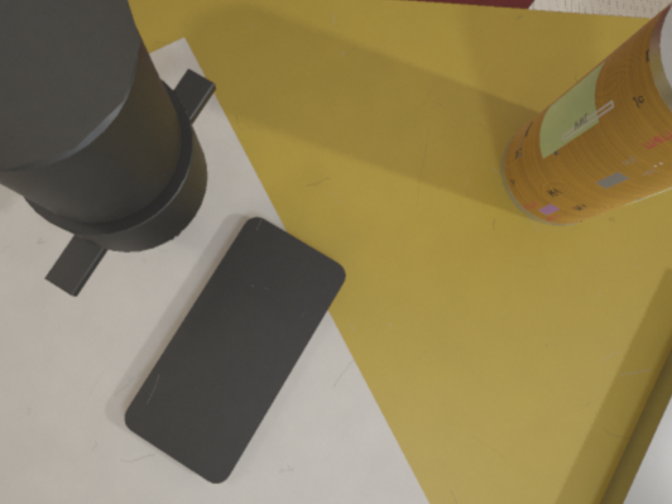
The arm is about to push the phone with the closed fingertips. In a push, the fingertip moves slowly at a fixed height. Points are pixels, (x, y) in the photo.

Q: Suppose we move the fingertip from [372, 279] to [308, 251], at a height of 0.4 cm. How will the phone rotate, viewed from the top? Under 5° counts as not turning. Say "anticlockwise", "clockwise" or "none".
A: anticlockwise
